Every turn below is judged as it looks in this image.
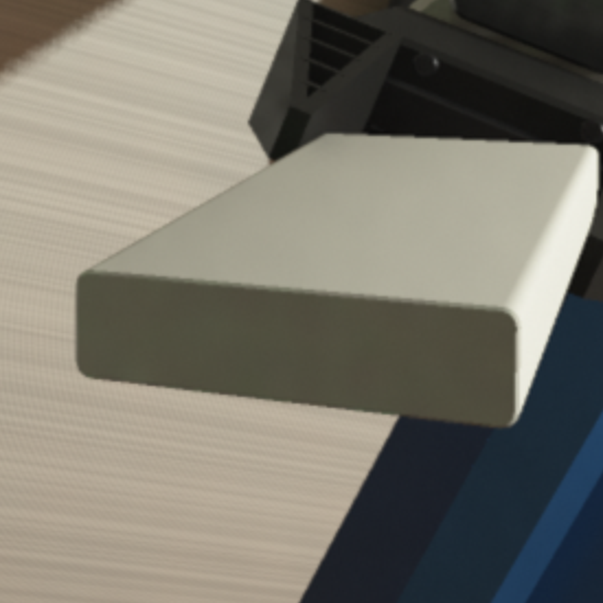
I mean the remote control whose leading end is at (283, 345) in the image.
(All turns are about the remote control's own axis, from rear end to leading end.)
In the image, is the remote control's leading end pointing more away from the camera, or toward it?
toward

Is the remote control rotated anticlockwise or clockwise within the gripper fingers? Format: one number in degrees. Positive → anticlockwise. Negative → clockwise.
21
